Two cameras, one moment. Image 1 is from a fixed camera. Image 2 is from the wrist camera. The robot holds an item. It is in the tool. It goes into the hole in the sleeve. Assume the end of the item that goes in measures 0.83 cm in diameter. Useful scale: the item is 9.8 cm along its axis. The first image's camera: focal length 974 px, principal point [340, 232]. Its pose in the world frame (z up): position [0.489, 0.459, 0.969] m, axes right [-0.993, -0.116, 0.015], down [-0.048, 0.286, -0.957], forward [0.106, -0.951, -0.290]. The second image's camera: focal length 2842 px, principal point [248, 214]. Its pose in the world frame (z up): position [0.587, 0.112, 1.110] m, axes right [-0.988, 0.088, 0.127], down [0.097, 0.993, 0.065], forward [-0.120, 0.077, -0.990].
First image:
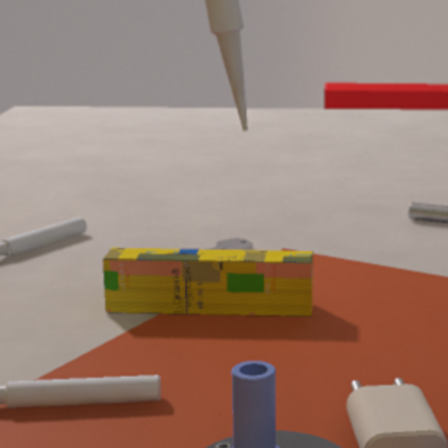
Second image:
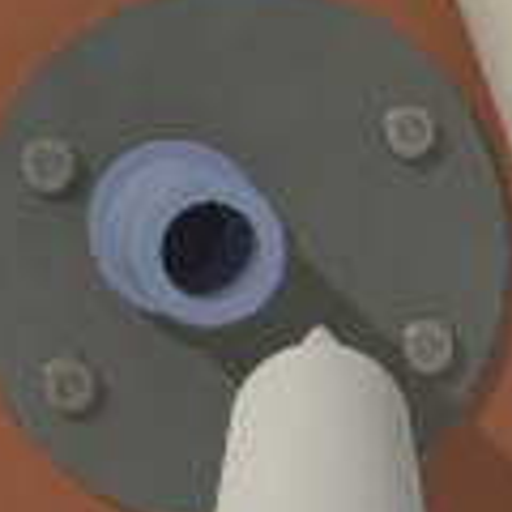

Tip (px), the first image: [245, 130]
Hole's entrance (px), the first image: [253, 369]
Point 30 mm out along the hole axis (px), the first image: [252, 292]
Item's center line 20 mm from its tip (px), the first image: [235, 72]
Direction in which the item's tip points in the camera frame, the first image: [0.15, 0.94, 0.31]
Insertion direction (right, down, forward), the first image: [-0.01, 0.96, 0.29]
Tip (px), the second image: [320, 338]
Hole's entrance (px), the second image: [210, 251]
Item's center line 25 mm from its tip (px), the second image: [320, 403]
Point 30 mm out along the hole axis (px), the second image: [246, 276]
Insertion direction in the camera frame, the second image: [-0.13, -0.07, 0.99]
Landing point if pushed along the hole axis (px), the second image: [191, 246]
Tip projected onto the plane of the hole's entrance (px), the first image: [248, 368]
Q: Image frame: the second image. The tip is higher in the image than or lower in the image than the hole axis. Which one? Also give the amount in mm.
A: 0.5 mm higher
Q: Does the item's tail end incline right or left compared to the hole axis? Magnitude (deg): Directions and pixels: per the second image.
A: 9 degrees left
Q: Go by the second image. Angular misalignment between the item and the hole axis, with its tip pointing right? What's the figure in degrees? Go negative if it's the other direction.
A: 9
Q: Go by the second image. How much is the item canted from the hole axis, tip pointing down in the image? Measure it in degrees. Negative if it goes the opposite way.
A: -3
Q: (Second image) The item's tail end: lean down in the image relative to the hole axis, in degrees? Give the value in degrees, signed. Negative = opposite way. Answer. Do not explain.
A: 3
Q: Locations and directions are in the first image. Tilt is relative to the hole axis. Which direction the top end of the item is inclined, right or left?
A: It is inclined to the left.
